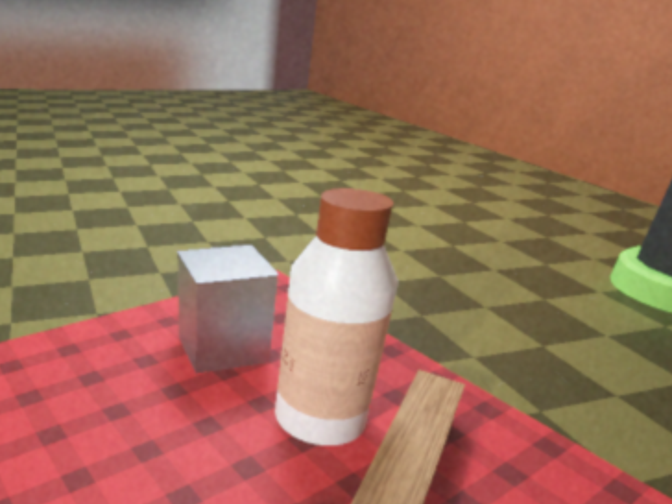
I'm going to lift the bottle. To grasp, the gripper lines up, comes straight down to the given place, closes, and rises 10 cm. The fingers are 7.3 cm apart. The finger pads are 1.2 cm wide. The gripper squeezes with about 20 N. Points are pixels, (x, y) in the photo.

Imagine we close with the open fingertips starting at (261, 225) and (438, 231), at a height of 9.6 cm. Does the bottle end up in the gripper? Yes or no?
Yes
